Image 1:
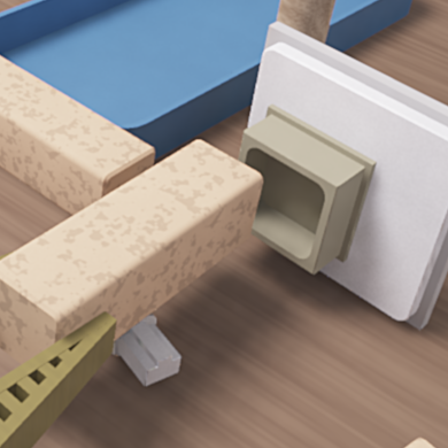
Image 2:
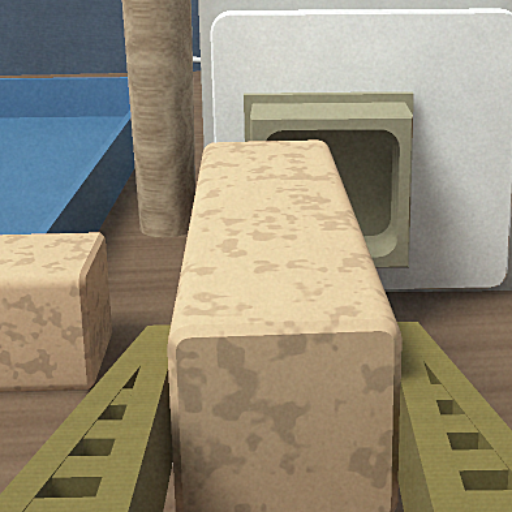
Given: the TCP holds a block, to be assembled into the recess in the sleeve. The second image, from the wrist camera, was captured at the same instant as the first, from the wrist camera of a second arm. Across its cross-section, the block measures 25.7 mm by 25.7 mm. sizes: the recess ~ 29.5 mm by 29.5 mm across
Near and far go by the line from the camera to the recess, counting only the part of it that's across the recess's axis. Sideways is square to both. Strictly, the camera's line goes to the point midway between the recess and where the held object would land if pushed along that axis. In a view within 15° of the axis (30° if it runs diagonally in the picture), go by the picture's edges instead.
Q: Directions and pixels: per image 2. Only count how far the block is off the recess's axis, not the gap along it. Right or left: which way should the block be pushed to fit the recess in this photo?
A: It should be pushed to the right.

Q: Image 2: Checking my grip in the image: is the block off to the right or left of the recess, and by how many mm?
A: Left, 14 mm

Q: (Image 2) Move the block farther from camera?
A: Yes

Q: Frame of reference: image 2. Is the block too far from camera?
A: No

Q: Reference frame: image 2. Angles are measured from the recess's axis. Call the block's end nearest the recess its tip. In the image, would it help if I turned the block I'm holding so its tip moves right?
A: Yes
